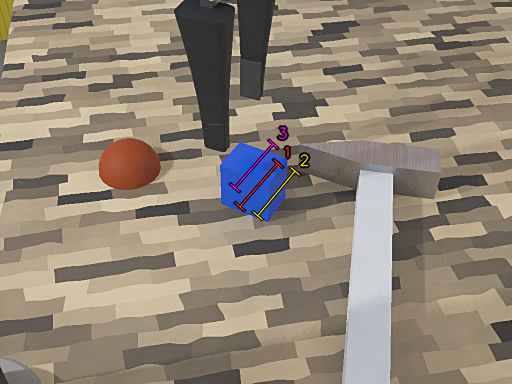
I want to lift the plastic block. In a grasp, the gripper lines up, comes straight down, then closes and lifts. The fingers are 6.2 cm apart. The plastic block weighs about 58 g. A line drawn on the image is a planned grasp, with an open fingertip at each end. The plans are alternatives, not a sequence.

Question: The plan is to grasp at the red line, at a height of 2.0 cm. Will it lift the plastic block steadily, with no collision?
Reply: Yes

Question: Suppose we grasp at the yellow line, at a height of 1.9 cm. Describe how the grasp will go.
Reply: It's held firmly, and lifts cleanly.
